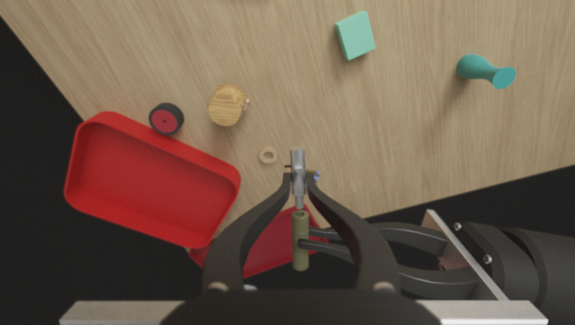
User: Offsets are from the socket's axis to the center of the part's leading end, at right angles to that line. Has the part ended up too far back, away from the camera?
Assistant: No
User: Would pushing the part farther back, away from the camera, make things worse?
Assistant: No
